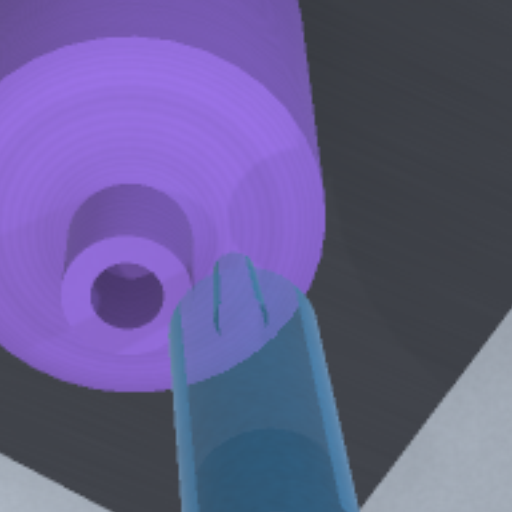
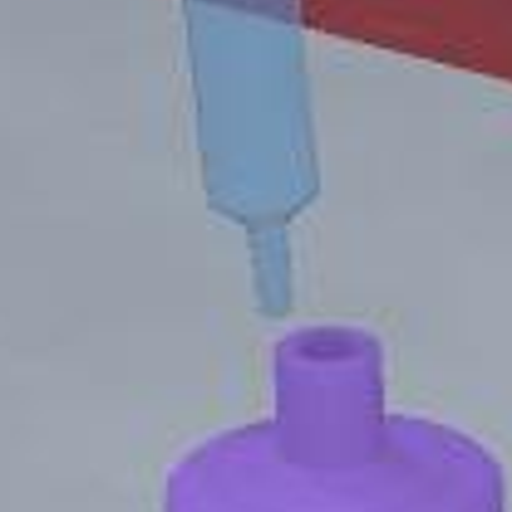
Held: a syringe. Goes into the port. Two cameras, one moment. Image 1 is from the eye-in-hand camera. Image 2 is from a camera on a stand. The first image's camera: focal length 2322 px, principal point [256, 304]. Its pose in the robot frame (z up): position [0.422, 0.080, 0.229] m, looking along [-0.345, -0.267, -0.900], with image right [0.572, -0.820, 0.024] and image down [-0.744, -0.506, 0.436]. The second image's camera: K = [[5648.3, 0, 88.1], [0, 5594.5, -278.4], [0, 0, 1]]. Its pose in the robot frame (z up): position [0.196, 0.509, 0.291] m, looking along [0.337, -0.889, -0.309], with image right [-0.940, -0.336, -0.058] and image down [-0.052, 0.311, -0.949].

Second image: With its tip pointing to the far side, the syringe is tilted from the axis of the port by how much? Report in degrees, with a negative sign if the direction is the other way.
-2

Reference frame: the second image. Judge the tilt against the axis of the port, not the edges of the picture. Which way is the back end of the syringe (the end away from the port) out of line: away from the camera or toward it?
Away from the camera

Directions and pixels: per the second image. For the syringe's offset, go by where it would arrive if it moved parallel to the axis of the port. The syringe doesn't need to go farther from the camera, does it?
No, it doesn't.

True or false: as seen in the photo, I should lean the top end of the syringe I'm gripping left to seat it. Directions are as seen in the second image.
False

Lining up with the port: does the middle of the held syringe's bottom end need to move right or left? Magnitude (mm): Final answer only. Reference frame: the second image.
Right, 4.7 mm
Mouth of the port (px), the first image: [127, 296]
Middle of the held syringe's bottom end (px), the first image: [233, 271]
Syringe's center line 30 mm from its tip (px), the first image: [259, 443]
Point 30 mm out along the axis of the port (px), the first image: [115, 489]
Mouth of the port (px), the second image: [327, 348]
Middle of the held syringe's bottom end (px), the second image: [276, 311]
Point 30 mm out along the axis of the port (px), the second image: [312, 60]
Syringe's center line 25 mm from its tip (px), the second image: [249, 72]
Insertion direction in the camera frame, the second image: [0.06, 0.95, 0.31]
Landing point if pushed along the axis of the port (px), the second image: [277, 319]
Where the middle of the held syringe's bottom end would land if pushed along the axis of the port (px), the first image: [233, 267]

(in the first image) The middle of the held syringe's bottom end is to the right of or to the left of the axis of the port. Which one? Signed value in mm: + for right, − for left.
8.3

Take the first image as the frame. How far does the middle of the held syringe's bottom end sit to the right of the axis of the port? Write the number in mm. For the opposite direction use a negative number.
8.3
